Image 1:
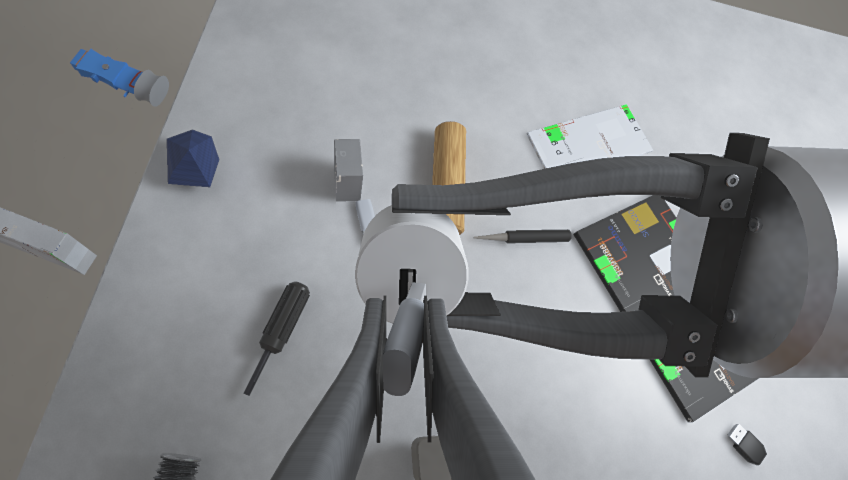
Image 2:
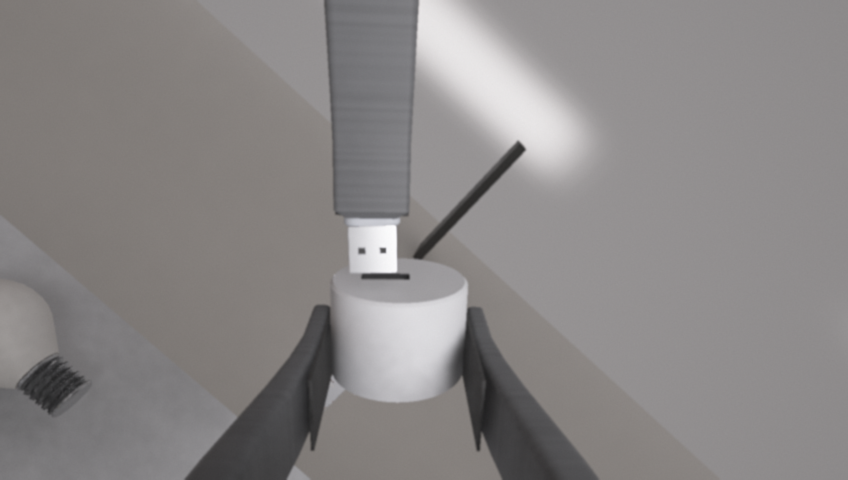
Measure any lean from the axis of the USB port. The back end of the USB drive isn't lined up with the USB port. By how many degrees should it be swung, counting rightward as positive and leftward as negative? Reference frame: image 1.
+9°
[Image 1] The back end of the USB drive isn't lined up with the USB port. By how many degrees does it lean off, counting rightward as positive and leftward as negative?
-9°
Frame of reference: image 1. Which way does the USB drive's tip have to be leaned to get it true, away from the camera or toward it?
Away
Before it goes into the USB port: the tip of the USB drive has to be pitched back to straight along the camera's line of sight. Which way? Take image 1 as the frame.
Away from the lens
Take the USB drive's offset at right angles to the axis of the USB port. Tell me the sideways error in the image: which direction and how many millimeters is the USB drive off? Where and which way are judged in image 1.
Right, 3.5 mm
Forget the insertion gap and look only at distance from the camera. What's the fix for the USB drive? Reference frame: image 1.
Move it toward the camera.
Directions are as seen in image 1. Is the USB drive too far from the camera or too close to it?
Too far from the camera, by 3.3 mm.
